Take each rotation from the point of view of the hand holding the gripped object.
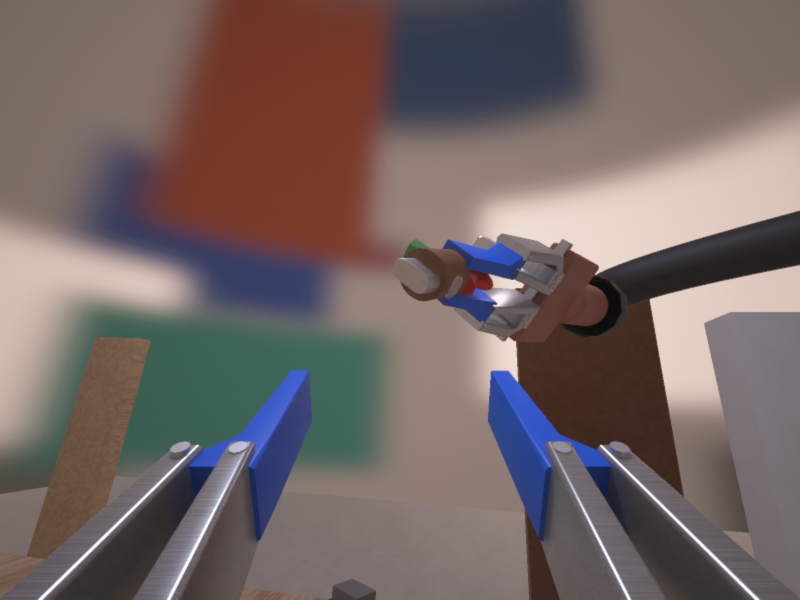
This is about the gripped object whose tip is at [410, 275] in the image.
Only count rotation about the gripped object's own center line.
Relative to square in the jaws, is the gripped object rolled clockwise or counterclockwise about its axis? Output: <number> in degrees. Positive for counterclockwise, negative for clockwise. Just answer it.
0
